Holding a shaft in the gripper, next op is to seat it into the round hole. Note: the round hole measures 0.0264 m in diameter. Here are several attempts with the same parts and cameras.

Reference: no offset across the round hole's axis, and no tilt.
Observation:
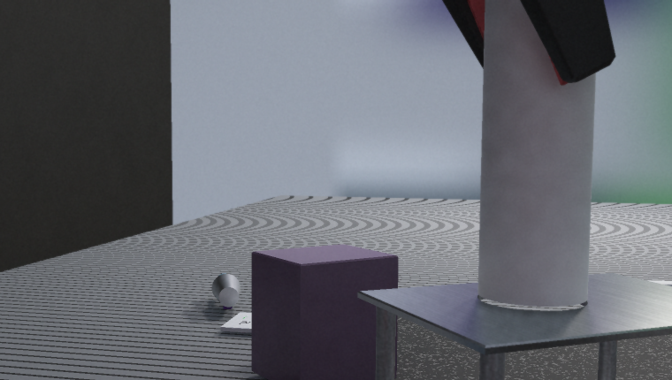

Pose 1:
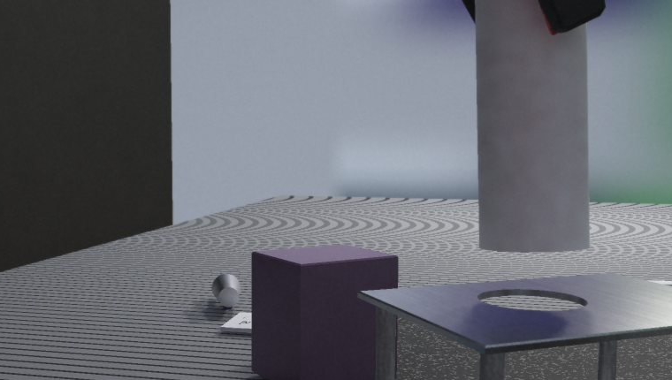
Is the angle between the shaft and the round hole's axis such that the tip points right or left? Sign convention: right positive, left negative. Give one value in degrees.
+3
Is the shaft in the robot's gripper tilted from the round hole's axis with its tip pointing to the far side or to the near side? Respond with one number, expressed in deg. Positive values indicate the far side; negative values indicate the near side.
-3
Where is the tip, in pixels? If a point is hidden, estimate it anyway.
[533, 247]
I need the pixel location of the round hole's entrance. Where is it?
[531, 299]
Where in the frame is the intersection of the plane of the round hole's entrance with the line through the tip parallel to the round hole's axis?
[531, 299]

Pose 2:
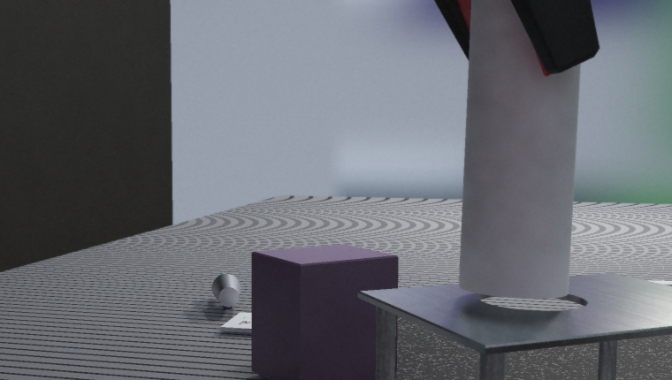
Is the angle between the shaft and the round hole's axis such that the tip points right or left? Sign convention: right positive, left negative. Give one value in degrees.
-1
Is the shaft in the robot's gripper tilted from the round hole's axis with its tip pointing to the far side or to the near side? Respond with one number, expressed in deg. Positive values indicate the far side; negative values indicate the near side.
-2
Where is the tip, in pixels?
[512, 289]
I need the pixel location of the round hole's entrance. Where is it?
[531, 299]
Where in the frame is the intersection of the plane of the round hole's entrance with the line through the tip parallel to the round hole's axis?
[512, 300]

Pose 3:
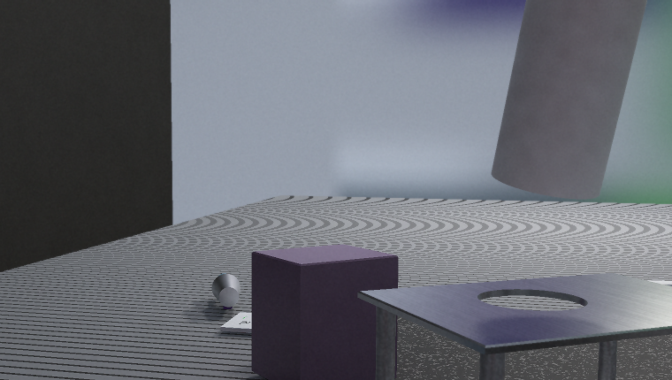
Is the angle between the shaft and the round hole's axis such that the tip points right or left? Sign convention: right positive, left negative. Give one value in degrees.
-10
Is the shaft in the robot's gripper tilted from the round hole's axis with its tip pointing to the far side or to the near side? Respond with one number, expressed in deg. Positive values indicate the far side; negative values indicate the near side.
+9
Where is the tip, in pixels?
[544, 182]
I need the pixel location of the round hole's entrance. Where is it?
[531, 299]
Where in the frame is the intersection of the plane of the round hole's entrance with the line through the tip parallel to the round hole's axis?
[540, 298]

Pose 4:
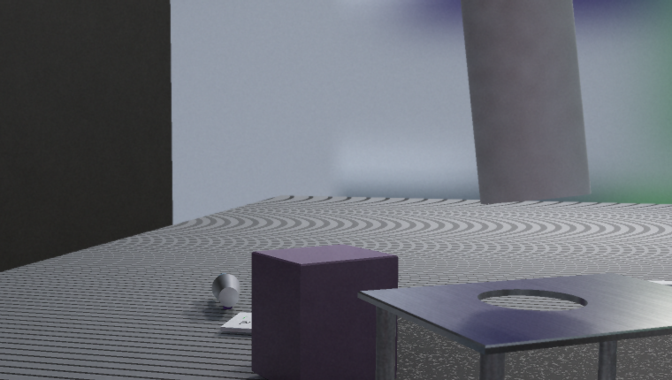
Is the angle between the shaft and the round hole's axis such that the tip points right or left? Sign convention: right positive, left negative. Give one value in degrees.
+7
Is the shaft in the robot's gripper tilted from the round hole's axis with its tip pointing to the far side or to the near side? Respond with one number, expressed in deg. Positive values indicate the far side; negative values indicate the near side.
-3
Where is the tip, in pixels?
[534, 198]
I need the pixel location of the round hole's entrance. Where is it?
[531, 299]
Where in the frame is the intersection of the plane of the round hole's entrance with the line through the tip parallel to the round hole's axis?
[531, 299]

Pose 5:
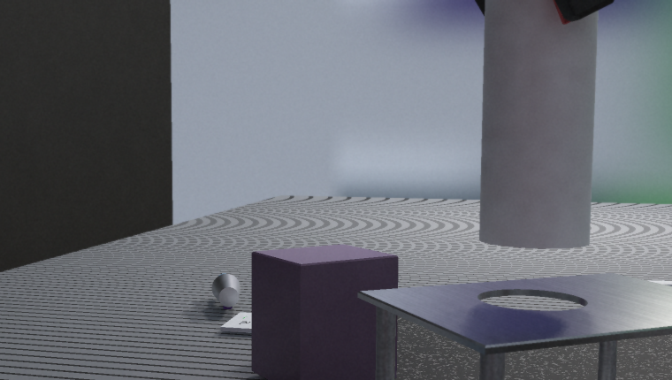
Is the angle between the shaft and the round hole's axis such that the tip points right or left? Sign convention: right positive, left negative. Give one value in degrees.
0
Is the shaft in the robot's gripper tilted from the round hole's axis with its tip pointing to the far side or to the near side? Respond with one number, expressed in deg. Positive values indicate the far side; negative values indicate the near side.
0
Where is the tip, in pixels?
[533, 241]
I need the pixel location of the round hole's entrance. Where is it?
[531, 299]
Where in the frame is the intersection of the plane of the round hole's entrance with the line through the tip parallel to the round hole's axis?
[531, 299]

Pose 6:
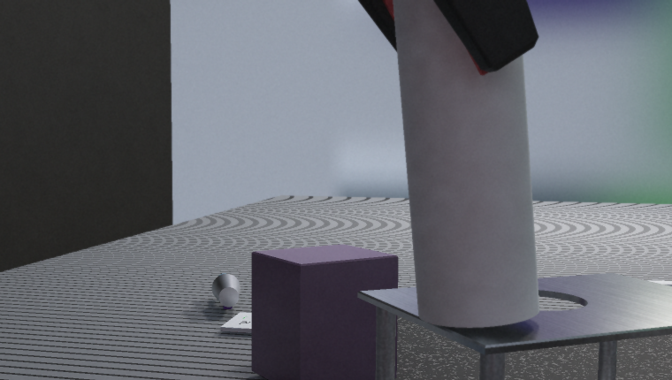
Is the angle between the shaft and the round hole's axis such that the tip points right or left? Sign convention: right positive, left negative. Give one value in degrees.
+5
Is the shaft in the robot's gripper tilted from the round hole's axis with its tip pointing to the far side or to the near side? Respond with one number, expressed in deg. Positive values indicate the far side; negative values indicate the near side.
+2
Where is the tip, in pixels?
[478, 311]
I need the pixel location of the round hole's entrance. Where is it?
[531, 299]
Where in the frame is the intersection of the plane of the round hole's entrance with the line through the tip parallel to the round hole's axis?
[477, 319]

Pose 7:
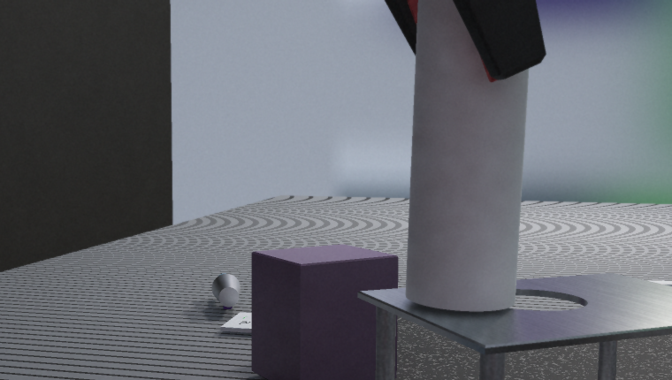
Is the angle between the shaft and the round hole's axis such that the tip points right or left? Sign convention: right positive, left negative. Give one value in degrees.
-2
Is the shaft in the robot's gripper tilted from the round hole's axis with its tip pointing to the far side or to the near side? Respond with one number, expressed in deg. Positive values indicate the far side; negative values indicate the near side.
+1
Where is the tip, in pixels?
[459, 298]
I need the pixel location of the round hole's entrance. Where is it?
[531, 299]
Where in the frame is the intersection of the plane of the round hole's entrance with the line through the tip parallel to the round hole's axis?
[459, 302]
